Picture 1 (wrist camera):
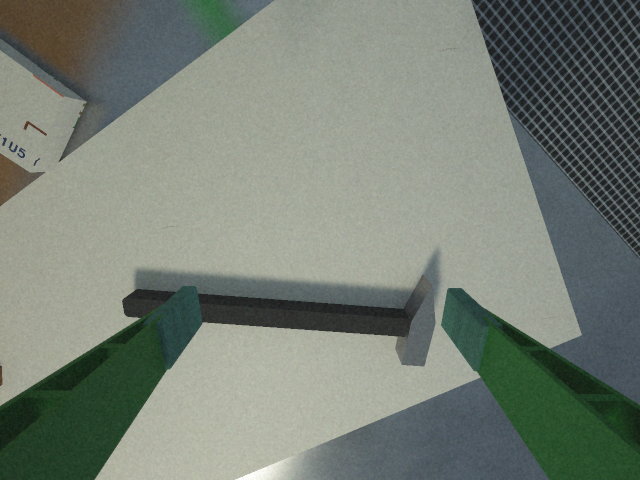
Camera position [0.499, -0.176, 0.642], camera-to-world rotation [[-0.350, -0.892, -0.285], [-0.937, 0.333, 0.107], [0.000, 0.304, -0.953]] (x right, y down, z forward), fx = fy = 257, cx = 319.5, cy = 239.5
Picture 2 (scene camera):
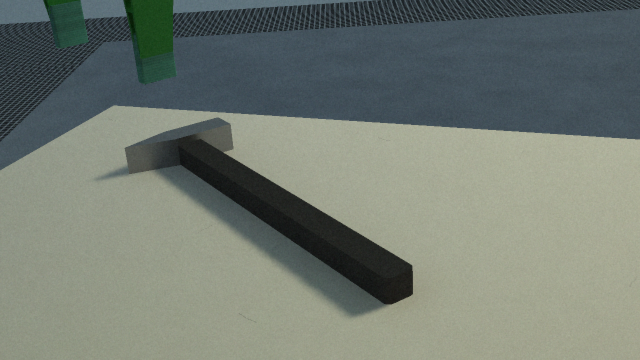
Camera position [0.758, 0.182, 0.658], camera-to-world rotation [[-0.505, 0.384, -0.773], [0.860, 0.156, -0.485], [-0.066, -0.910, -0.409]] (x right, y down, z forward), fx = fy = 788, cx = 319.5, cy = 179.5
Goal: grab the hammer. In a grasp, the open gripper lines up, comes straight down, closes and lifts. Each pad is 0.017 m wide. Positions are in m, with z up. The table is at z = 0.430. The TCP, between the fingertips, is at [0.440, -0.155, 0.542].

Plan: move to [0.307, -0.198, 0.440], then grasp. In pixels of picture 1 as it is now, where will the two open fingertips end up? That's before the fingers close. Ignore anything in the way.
[355, 347] and [468, 348]

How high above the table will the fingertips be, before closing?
0.010 m

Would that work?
Yes.
